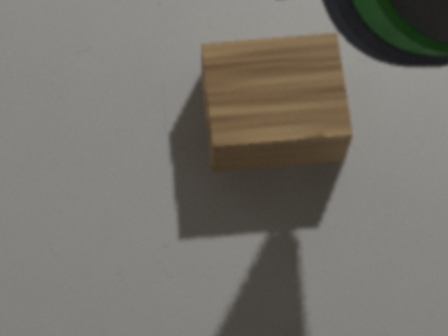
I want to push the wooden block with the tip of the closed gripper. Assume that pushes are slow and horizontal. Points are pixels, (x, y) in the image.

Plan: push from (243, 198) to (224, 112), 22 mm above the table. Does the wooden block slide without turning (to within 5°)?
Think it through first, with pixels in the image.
In the image, it goes mostly up.
The center of mass is at (273, 102). Projected to the push's height, it's at (274, 97).
The push's line passes left of the center of mass.
Pushing up, left of the center of mass, turns it clockwise.
Answer: No.
